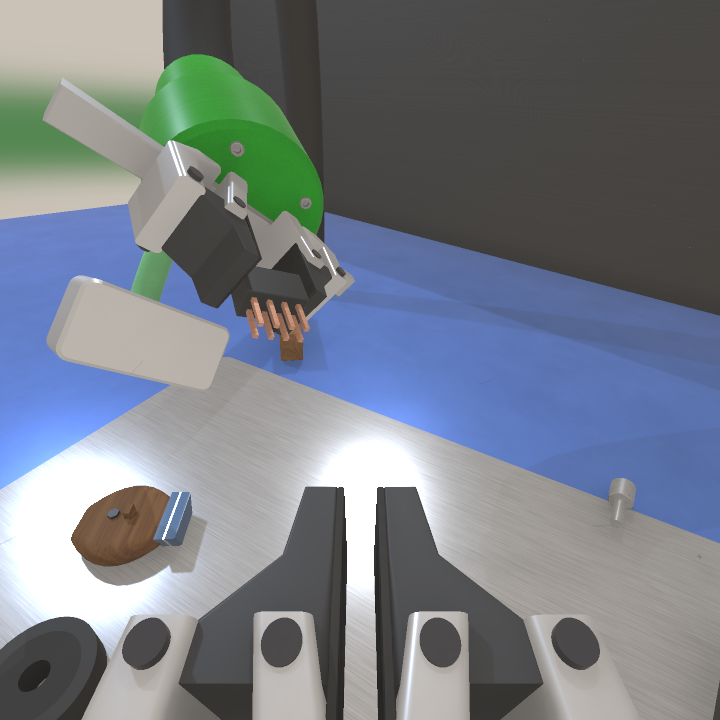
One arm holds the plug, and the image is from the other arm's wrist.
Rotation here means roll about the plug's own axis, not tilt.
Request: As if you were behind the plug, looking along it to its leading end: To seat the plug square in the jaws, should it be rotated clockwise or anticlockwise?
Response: Anticlockwise
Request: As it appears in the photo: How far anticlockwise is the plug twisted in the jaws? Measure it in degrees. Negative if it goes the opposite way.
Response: +19
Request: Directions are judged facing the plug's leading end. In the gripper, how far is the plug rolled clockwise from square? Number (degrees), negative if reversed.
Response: -19
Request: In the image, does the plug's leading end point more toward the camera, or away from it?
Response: Toward
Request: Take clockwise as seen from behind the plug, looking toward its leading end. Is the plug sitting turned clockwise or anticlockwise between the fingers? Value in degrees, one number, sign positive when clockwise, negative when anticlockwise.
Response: +19
